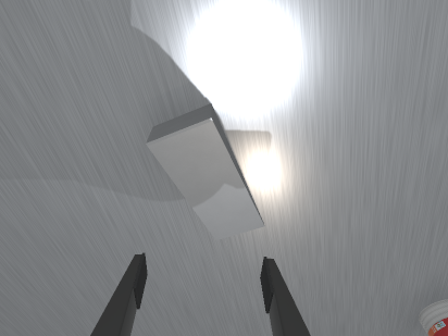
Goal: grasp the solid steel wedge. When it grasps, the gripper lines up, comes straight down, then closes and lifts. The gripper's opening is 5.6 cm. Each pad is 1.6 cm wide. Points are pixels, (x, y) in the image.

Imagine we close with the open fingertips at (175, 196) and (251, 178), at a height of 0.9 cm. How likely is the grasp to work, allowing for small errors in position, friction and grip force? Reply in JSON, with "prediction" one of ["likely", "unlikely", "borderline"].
{"prediction": "likely"}
